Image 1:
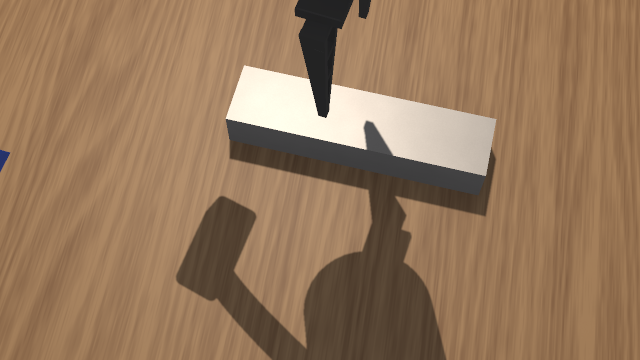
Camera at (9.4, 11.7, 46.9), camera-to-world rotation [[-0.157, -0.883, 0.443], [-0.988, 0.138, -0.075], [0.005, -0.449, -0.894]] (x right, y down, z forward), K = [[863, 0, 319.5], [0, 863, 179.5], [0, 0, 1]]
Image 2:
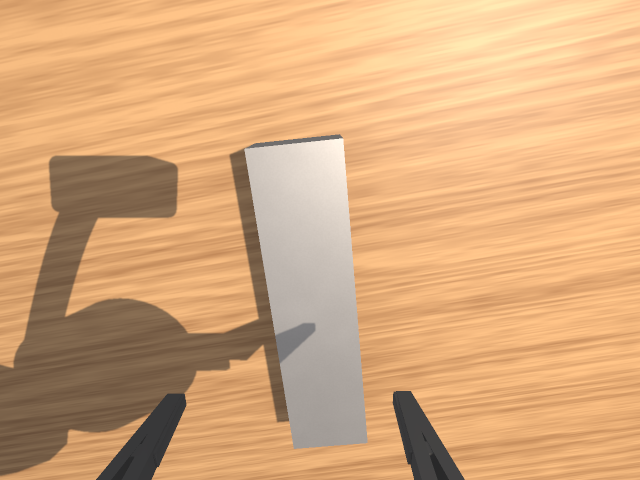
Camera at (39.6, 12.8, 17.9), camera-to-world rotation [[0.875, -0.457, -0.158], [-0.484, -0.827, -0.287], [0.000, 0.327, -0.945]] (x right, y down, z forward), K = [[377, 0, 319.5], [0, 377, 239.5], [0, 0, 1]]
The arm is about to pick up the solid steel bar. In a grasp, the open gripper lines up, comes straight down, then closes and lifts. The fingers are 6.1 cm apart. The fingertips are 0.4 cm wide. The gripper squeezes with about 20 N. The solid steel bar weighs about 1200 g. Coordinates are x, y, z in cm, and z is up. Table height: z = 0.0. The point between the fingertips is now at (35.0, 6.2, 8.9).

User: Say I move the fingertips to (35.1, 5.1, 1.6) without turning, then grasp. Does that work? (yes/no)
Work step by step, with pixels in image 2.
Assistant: Open fingertips: (251, 303) and (377, 302)
Their height above the table: 1.6 cm
Way in: clear.
The fingers overlap it by 1.0 cm from their tips.
Width at the pads: 3.9 cm
Once gripped, the pads press on it about 5° from head-on.
Weight: about 1200 g
Center of mass: (315, 303), 0.2 cm horizontally from the middle of where it's gripped
The pads can hold that.
Answer: yes

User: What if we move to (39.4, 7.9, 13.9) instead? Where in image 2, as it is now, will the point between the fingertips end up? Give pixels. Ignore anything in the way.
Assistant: (476, 444)

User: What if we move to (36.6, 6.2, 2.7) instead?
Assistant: (331, 282)

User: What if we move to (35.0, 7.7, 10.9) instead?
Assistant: (250, 413)

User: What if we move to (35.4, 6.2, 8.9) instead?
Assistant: (301, 392)
